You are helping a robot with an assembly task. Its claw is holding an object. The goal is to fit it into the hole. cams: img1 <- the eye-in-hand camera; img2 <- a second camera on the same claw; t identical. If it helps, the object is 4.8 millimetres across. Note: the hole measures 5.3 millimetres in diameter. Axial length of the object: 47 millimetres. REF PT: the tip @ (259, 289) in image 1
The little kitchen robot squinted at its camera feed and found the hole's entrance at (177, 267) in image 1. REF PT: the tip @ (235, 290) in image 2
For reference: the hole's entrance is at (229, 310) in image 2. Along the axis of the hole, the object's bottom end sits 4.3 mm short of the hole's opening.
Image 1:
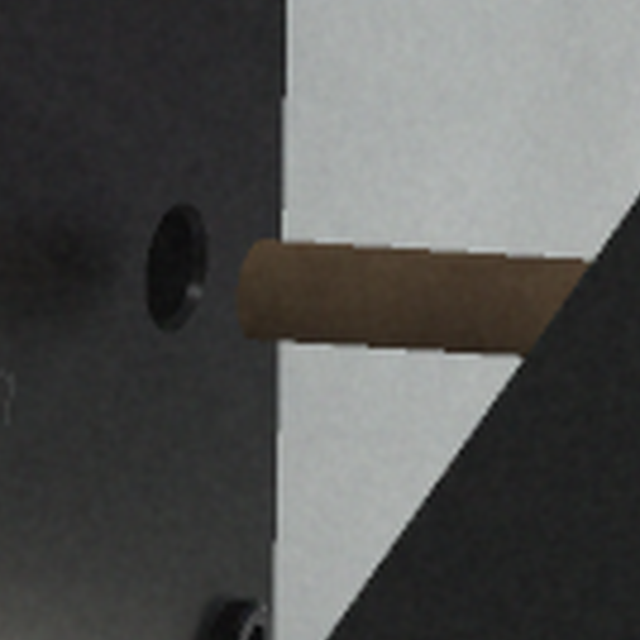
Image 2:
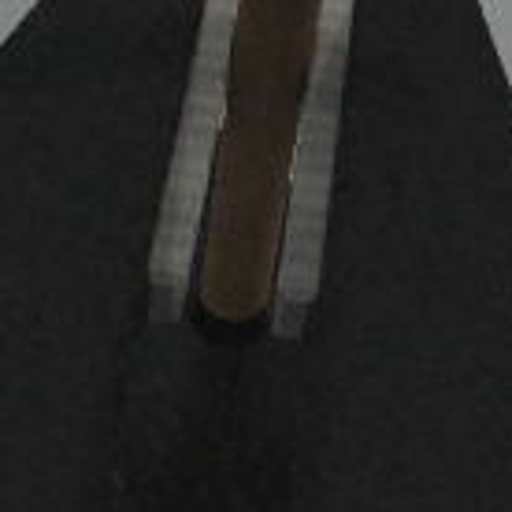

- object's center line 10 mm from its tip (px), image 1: (465, 302)
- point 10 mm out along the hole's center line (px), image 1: (382, 280)
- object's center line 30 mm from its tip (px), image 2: (277, 18)
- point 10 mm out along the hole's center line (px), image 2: (241, 234)
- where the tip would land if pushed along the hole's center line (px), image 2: (230, 322)
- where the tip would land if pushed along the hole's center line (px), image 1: (170, 283)
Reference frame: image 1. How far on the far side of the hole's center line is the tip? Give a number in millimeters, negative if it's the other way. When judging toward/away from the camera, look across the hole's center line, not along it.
-0.5
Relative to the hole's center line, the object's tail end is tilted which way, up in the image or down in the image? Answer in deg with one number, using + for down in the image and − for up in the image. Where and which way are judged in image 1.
0
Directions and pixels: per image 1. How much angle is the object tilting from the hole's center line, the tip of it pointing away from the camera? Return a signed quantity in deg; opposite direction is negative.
0
